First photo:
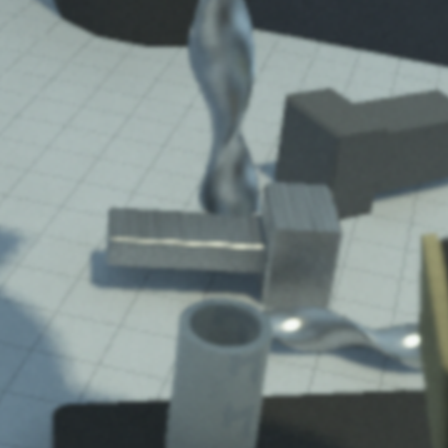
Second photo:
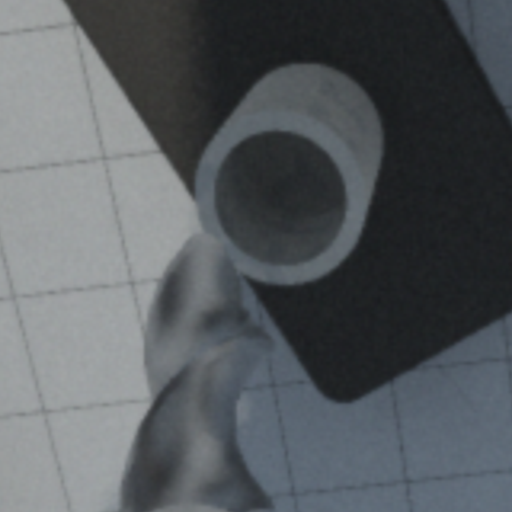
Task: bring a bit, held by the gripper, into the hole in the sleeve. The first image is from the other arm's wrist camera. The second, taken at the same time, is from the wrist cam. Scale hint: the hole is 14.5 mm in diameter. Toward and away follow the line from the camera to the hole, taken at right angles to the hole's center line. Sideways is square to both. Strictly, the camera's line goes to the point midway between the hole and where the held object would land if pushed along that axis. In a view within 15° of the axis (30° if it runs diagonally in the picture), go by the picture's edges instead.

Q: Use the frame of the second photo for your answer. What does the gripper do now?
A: Swing the bit's back end 8.9 deg left and 2.6 deg closer to the camera, pivoting on its leading end. Move the bit 2 mm right and 5 mm closer to the camera. Then guide it straight in.
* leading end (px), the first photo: (229, 208)
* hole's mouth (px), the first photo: (225, 324)
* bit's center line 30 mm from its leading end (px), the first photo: (222, 62)
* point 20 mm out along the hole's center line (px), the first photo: (236, 237)
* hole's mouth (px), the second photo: (280, 199)
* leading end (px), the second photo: (213, 289)
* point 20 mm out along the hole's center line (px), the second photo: (256, 246)
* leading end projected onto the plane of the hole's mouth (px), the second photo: (246, 229)
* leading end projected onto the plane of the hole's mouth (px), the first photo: (217, 310)
